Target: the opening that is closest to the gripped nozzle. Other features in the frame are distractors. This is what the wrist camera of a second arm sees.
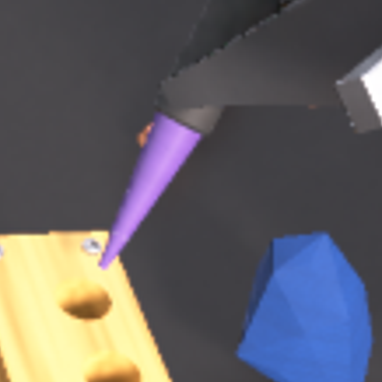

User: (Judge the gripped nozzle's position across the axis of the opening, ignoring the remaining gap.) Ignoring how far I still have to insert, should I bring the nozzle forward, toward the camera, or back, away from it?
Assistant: I should bring it forward.
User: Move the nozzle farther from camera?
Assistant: No
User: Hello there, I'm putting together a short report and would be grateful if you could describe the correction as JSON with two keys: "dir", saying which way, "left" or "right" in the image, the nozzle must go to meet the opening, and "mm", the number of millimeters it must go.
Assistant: {"dir": "left", "mm": 2.1}
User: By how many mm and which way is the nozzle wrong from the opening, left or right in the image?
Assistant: 2.1 mm right
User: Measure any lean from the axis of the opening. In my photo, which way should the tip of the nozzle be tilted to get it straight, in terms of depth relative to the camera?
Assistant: Away from the camera
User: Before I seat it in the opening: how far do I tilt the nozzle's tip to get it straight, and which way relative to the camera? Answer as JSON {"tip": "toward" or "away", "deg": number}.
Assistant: {"tip": "away", "deg": 32}
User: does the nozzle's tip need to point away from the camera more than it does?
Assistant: yes
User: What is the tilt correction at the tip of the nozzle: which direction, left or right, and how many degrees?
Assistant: Right, 12°
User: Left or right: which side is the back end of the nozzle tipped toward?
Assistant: Right
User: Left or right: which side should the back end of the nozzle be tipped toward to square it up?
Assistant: Left
